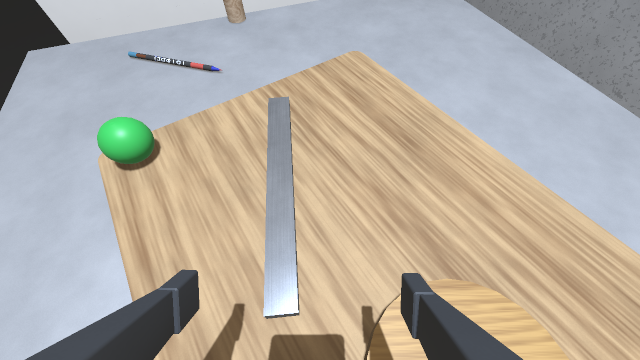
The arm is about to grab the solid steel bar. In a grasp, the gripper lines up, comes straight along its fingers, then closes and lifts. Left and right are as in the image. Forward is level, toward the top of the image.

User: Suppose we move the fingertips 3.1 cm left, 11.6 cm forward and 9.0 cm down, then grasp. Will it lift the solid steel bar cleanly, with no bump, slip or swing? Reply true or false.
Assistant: true

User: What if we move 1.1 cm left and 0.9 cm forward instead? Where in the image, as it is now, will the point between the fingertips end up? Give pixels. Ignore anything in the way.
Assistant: (273, 268)

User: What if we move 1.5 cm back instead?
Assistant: (297, 336)

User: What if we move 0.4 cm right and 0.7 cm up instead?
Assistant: (308, 286)
